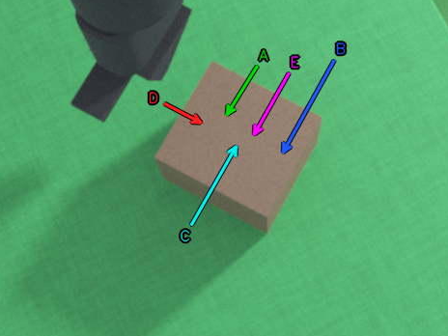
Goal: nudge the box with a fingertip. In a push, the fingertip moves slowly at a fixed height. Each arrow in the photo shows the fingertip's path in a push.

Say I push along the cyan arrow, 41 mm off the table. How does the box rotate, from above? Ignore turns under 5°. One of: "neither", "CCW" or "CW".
neither
